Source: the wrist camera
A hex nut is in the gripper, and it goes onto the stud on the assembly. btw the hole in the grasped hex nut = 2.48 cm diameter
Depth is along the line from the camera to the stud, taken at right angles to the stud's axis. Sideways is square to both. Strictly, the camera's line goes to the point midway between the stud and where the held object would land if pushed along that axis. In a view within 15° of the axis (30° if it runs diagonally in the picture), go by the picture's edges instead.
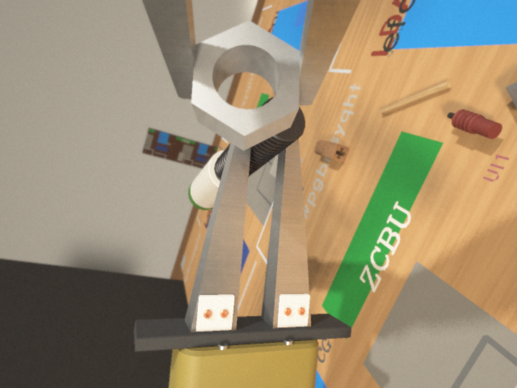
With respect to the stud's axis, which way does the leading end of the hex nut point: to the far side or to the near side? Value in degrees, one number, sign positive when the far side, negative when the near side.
16
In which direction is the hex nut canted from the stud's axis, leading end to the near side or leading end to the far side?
far side
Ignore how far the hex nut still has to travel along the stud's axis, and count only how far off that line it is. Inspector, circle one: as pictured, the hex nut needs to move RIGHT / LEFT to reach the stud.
Right
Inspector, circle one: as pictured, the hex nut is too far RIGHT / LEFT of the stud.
Left
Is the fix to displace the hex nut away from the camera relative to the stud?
Yes
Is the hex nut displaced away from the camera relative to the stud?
No
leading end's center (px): (245, 99)
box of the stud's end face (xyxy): [263, 96, 304, 139]
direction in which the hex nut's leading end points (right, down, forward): [-0.05, 0.13, 0.99]
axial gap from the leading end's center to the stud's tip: 9.2 mm
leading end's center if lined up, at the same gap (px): (293, 109)
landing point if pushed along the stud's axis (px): (238, 109)
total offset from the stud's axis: 22.7 mm
